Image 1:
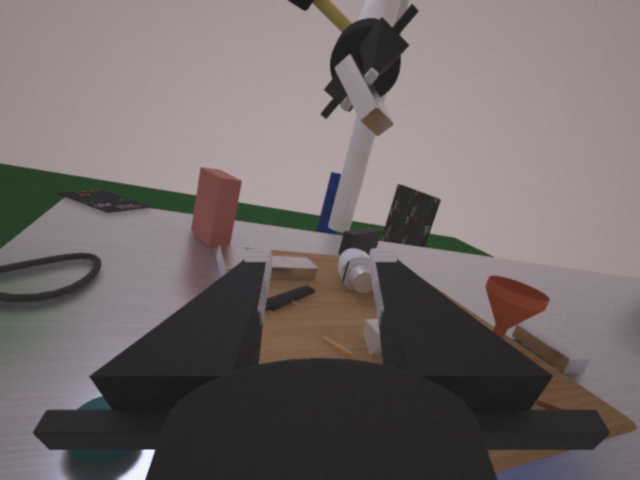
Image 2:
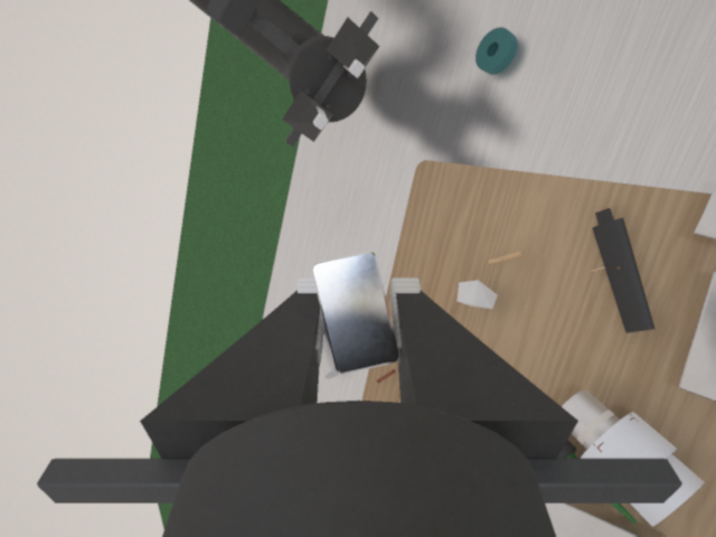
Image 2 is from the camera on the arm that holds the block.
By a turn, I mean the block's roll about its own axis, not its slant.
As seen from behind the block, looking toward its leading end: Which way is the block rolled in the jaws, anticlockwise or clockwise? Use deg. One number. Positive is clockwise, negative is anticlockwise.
-12.9

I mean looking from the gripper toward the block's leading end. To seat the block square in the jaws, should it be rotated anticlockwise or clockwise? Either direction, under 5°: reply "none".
clockwise

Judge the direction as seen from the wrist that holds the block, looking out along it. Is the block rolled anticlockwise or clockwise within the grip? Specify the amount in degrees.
12.9° anticlockwise
